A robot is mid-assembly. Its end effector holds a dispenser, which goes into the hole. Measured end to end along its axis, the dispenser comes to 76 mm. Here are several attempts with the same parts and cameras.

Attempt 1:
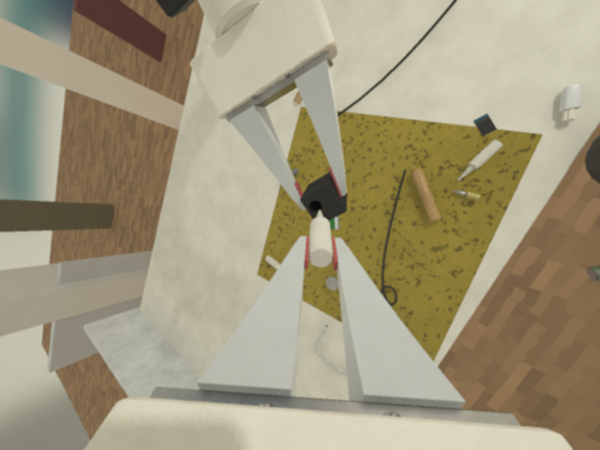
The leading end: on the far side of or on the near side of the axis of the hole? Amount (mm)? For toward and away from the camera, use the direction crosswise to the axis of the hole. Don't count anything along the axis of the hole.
Near side, 1.6 mm
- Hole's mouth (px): (315, 206)

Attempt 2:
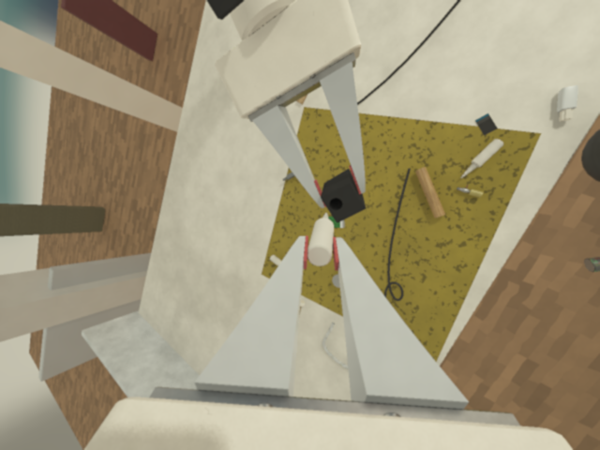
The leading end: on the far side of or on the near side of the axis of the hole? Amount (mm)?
Far side, 3.0 mm
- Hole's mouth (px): (335, 204)

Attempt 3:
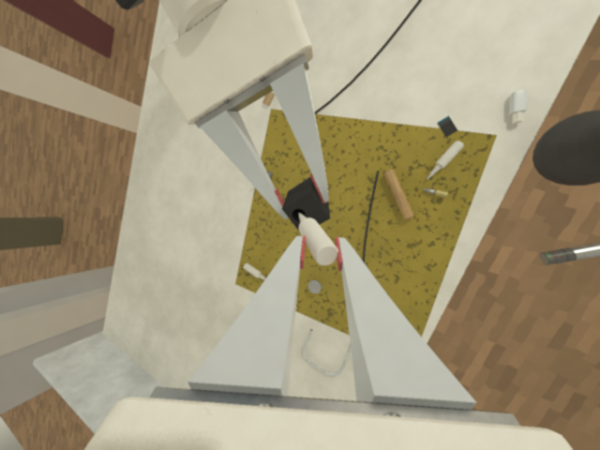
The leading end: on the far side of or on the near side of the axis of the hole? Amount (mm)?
Near side, 1.6 mm
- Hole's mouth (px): (298, 215)

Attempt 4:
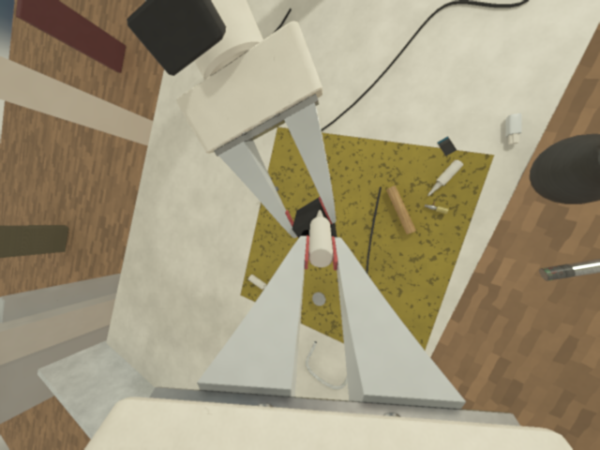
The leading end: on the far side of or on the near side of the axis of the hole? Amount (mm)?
Near side, 28.3 mm
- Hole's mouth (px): (307, 235)

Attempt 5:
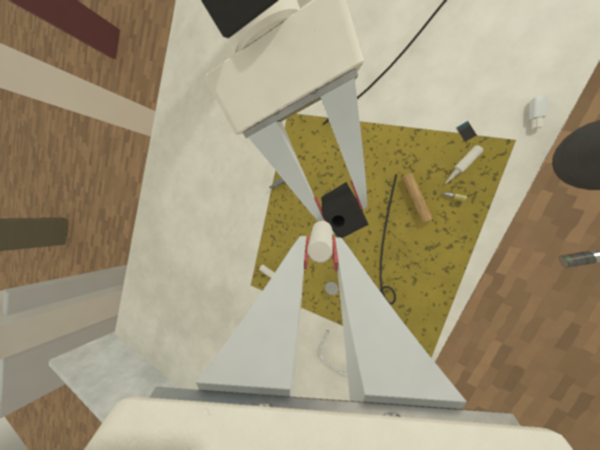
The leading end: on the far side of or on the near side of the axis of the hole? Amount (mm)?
Near side, 4.6 mm
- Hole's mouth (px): (338, 221)

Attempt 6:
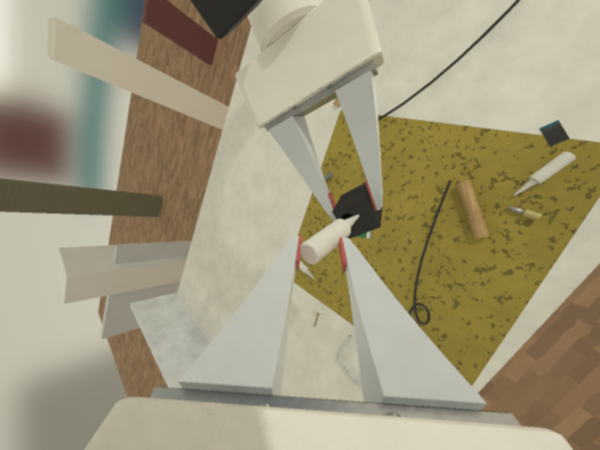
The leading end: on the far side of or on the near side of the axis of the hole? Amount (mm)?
Near side, 10.6 mm
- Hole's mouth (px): (347, 219)

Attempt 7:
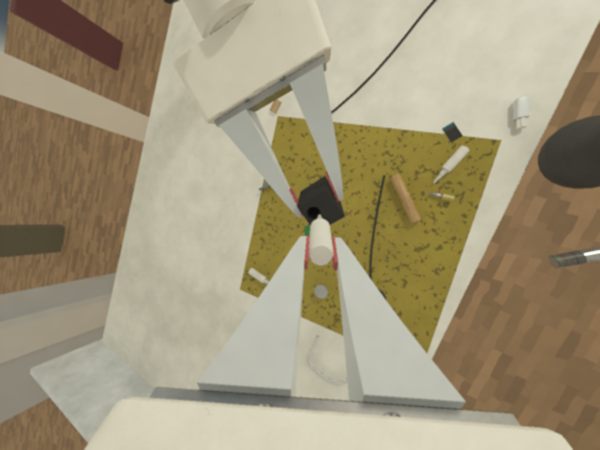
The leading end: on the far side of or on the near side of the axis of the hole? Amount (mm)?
Far side, 2.1 mm
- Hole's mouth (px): (313, 213)

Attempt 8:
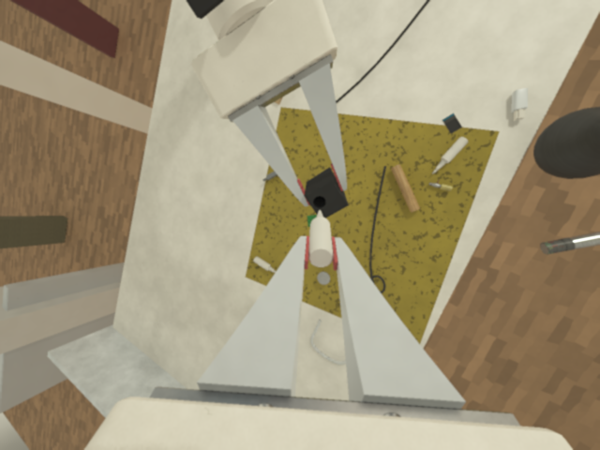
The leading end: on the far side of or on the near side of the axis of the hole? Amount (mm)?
0.0 mm
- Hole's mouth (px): (319, 202)
